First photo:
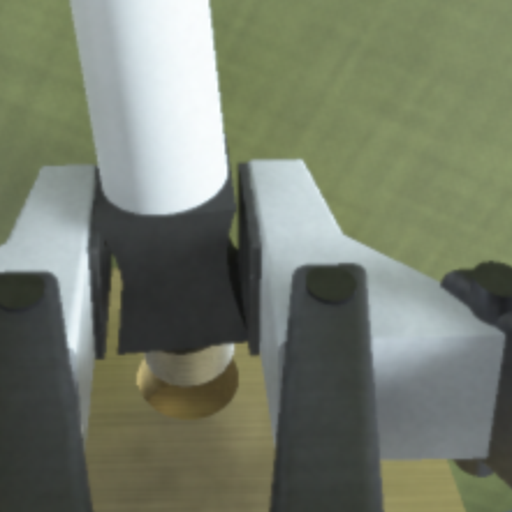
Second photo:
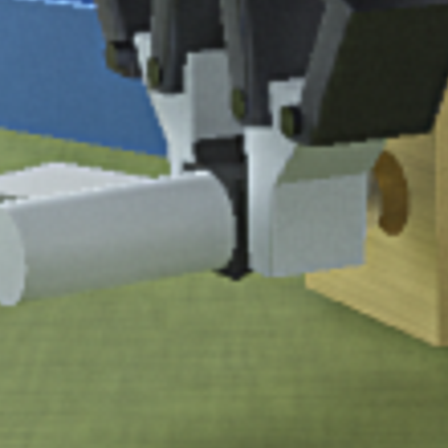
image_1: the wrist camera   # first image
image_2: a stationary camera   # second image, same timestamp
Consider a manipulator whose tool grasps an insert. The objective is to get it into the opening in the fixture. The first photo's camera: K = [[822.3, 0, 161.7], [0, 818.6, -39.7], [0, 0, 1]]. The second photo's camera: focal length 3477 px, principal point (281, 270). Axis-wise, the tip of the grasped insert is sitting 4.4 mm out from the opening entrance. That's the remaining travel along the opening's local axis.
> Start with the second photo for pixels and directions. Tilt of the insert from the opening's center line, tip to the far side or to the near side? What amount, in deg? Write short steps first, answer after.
If it were straight, the insert would be seen about 63° from end-on
It's seen about 58° from end-on
Its back end leans 63 - 58 = 5° to the near side, so its tip points to the far side
Answer: far side, 5°
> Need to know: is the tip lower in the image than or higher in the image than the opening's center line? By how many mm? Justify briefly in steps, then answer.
Tip at (361, 195), opening at (388, 193)
Gap along the axis ≈ 4.4 mm
Pushed straight in, it lands at (388, 191)
Its miss has a component of 2.3 px toward the top of the picture
Scale that way ≈ 6.94 px/mm
Offset = 2.3 / 6.94 = 0.3 mm
Answer: higher, 0.3 mm
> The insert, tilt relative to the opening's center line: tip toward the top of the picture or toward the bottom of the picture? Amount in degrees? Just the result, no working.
up, 2°
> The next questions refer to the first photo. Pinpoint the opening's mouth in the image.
(188, 375)
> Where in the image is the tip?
(189, 350)
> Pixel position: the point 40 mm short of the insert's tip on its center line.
(147, 58)
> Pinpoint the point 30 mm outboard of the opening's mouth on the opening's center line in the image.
(184, 171)
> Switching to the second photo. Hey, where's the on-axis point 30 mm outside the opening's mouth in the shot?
(200, 218)
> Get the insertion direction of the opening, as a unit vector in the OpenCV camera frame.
[0.90, -0.12, 0.42]
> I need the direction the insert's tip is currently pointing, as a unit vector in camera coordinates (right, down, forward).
[0.85, -0.15, 0.50]
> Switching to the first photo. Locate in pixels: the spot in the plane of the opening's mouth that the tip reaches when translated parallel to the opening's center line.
(189, 378)
